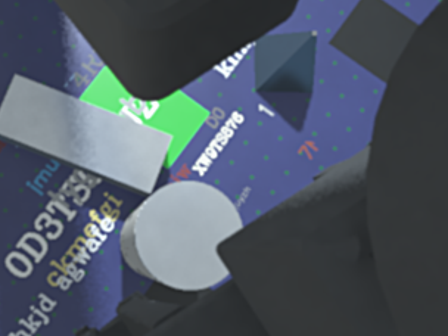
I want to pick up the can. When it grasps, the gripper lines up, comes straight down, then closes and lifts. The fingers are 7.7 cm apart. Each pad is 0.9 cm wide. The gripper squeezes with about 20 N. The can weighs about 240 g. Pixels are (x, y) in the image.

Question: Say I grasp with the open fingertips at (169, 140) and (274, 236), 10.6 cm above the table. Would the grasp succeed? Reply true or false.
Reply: false
